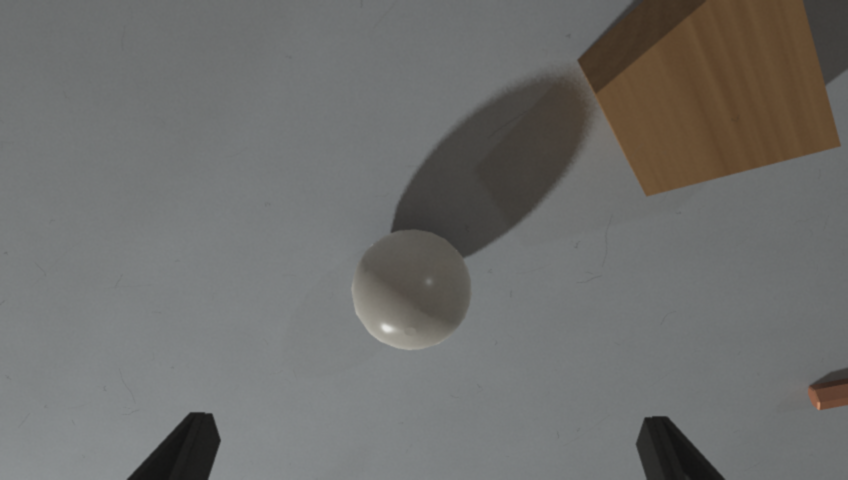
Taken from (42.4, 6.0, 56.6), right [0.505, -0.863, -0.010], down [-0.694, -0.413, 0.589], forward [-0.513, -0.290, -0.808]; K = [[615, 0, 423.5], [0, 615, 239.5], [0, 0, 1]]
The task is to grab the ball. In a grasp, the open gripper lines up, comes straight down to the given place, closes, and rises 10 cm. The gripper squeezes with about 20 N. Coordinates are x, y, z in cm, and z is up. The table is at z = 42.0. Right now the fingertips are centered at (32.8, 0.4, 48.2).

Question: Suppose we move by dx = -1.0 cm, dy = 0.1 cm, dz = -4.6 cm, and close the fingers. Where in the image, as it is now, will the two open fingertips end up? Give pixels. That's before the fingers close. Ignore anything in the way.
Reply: (246, 309) and (567, 311)

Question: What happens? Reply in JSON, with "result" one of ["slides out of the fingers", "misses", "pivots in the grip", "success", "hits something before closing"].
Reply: {"result": "success"}
